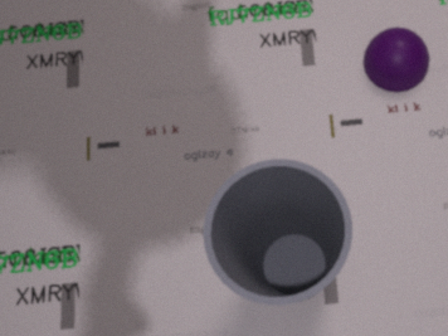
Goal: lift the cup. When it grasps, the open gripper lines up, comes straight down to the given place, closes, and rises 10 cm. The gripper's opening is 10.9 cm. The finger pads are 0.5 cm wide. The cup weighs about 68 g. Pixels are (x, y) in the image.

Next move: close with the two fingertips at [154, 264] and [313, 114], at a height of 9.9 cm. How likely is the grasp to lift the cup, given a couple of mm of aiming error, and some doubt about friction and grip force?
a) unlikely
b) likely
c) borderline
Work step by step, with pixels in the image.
Way in: clear.
The fingers overlap it by 1.5 cm from their tips.
They only catch its edge, so the first finger pushes it aside.
Answer: a
